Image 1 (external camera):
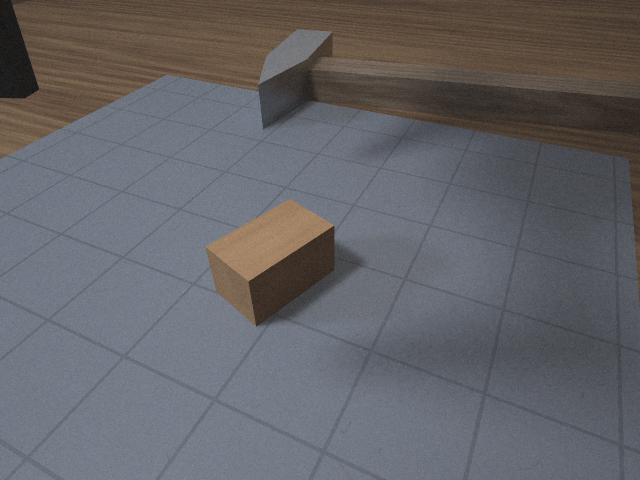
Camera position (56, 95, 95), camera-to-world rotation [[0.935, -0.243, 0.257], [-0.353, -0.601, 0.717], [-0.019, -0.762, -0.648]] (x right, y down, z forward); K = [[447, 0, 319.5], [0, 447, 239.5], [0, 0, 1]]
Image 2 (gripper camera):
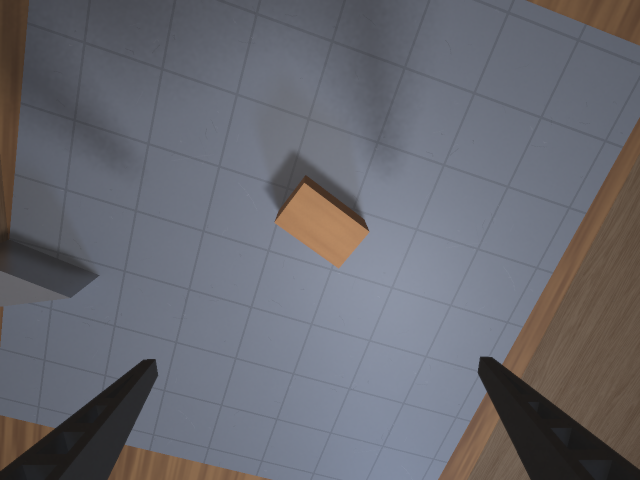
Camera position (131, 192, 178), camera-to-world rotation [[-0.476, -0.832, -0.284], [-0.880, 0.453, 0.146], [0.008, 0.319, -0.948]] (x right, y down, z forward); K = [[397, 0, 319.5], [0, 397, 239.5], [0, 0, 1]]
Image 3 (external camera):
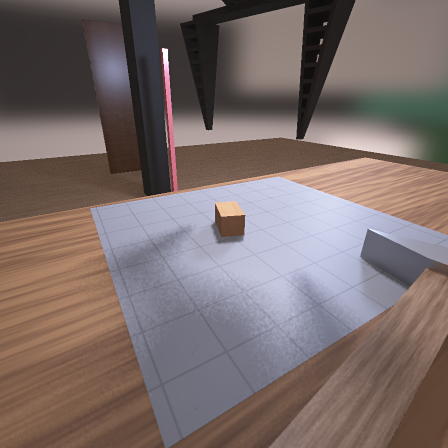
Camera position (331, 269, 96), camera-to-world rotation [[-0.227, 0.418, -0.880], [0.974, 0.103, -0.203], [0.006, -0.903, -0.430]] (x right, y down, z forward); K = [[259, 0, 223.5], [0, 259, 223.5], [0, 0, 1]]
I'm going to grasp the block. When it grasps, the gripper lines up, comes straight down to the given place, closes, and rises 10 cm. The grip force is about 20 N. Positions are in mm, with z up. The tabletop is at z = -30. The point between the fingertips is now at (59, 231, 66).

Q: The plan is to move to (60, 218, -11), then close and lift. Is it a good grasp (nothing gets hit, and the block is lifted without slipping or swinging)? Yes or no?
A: No
